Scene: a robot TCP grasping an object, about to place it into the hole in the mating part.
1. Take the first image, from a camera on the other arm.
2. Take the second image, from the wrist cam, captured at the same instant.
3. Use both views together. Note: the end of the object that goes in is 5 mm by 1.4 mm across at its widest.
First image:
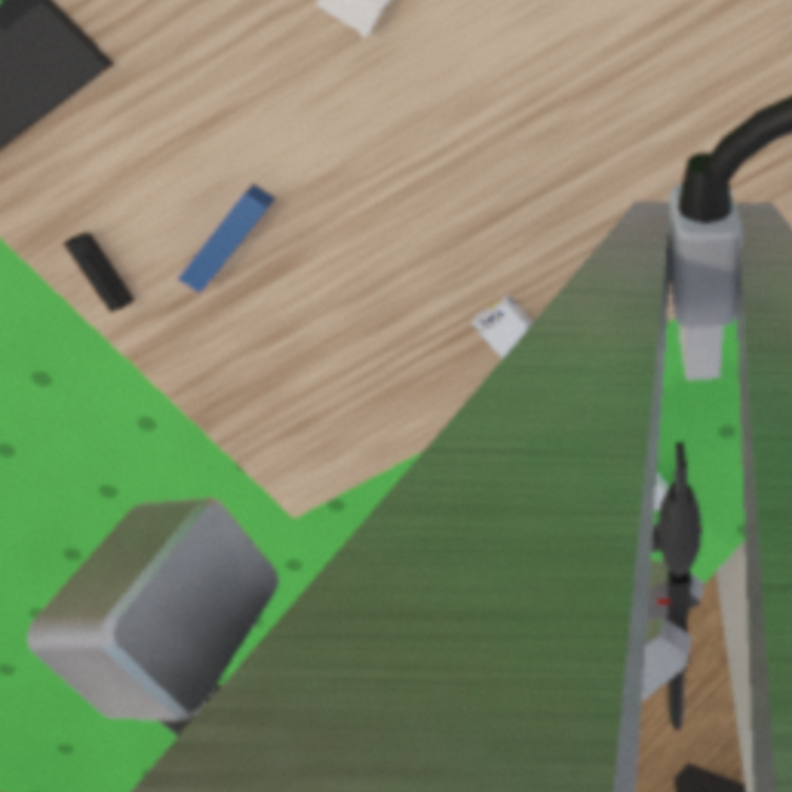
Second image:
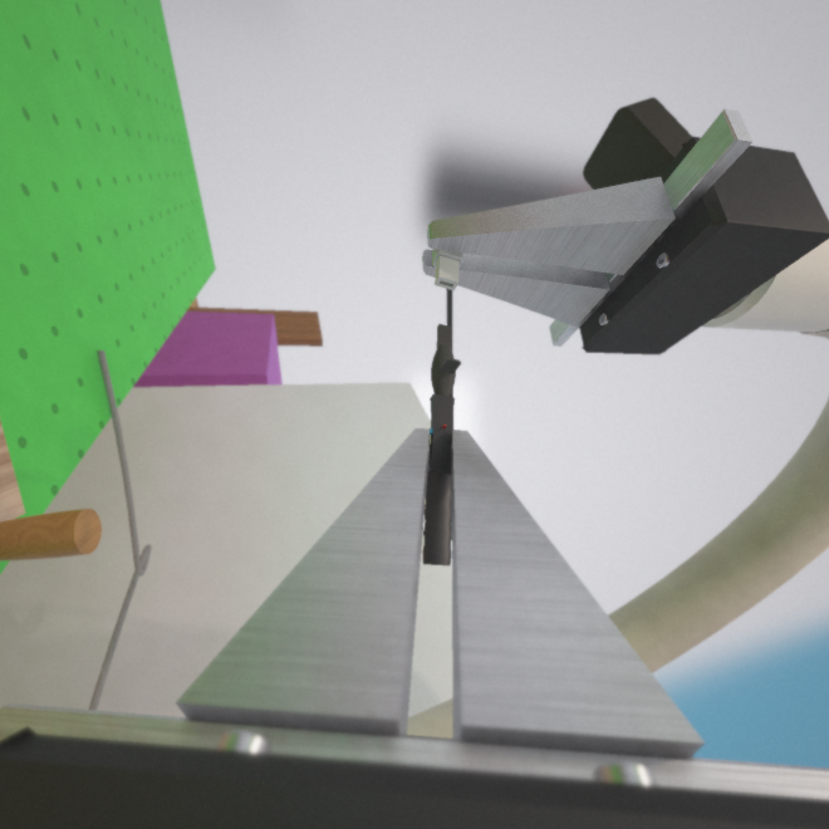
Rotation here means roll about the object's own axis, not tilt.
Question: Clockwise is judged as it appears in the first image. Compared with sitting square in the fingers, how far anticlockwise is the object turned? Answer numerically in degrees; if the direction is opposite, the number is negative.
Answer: 19
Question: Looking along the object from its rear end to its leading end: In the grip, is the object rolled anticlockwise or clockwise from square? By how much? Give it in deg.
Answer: 19° clockwise
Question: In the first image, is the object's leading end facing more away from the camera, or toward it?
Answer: Toward
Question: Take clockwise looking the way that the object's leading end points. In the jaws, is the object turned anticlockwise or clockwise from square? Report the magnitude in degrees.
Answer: 19° clockwise
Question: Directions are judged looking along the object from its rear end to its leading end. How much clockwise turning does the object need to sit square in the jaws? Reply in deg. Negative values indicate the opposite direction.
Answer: -19
